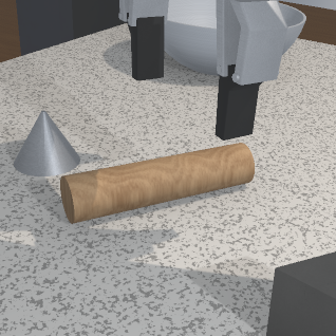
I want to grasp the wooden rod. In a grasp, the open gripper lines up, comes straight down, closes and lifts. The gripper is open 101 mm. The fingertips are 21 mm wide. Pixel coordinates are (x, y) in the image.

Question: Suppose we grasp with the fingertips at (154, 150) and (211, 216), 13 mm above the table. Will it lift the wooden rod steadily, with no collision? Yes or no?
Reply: Yes
